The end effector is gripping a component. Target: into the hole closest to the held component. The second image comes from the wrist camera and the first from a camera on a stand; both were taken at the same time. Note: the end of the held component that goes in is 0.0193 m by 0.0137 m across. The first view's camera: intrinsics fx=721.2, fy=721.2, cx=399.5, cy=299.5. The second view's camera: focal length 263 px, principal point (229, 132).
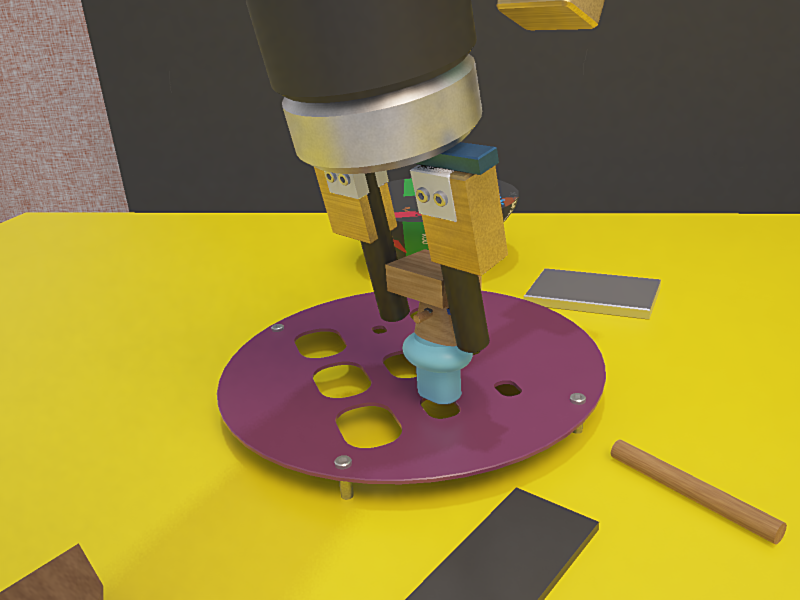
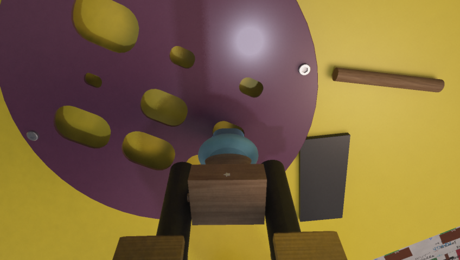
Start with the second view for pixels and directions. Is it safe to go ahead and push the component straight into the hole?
No. Twist the component 24.8 degrees clockwise, as seen from its rear end. Then guide it straight in.
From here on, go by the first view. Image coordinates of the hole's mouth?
(440, 405)
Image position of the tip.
(439, 393)
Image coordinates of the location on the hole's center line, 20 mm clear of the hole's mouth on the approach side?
(437, 365)
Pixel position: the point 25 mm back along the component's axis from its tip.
(436, 341)
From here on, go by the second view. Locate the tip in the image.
(228, 138)
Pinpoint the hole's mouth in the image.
(228, 133)
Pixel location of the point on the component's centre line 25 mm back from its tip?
(228, 159)
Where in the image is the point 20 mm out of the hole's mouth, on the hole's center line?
(228, 149)
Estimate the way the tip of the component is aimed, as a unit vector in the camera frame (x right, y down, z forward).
[0.00, -0.43, 0.90]
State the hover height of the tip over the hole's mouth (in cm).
0.59
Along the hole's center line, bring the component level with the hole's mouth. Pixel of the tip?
(228, 133)
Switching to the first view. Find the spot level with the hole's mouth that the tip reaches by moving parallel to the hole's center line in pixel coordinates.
(440, 405)
